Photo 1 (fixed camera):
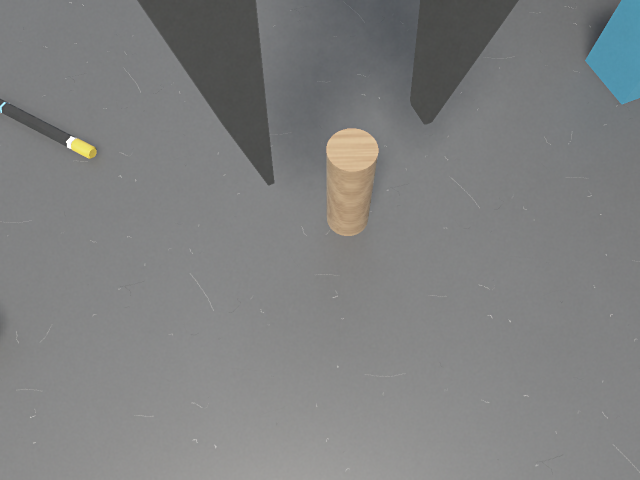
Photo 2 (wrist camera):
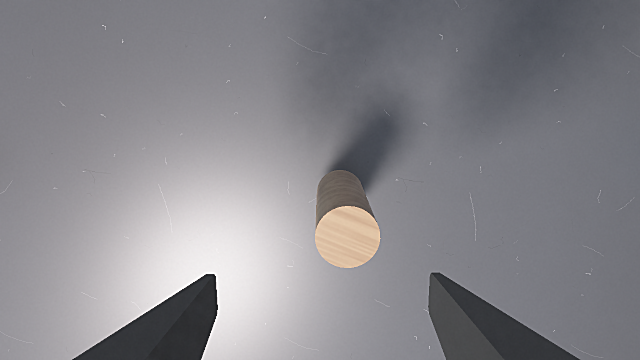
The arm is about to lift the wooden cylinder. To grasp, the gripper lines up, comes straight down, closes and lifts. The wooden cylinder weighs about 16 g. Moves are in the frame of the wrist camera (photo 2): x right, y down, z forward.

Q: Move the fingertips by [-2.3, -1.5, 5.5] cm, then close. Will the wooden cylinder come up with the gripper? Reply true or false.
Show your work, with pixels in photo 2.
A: Open fingertips: [193, 225] and [342, 224]
Their height above the table: 3.0 cm
Way in: a finger hits the wooden cylinder at [347, 267].
Answer: false

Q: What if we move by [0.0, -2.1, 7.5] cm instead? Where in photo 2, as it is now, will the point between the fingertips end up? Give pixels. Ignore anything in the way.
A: [321, 206]

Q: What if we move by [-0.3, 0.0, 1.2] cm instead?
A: [314, 282]

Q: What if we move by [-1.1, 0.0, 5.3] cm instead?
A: [297, 259]

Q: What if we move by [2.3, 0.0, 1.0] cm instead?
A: [392, 284]

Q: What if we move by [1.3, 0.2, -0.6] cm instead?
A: [366, 302]

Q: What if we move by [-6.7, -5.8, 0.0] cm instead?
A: [104, 102]
